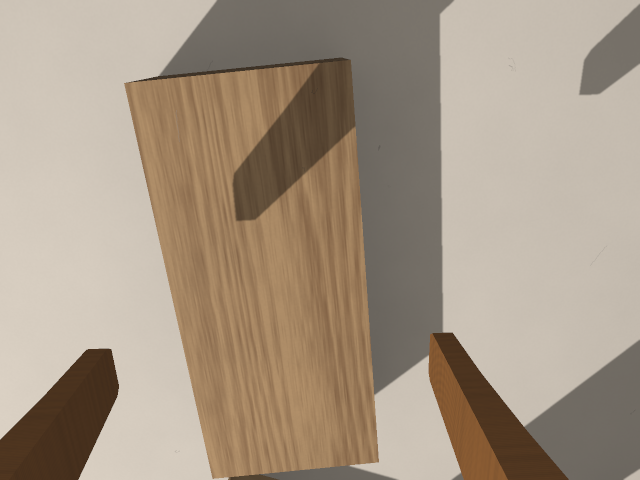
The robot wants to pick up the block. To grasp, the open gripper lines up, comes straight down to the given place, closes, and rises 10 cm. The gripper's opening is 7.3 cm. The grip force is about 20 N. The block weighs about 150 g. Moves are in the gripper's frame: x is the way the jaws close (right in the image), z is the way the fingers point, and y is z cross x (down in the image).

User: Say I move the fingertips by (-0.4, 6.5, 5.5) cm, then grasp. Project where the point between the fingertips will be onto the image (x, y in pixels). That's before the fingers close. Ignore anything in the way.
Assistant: (281, 424)

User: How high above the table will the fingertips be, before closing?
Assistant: 1.2 cm

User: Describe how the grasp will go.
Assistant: It's held firmly, and lifts cleanly.

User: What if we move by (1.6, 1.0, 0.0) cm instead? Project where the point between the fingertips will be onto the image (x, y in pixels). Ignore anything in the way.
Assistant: (341, 391)

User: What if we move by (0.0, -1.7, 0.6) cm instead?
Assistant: (269, 282)

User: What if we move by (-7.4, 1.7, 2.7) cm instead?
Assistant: (27, 369)

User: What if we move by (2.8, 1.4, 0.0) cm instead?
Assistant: (393, 404)

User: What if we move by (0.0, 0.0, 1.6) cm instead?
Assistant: (276, 326)

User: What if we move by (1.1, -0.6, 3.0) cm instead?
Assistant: (318, 280)

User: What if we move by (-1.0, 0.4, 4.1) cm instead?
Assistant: (249, 297)
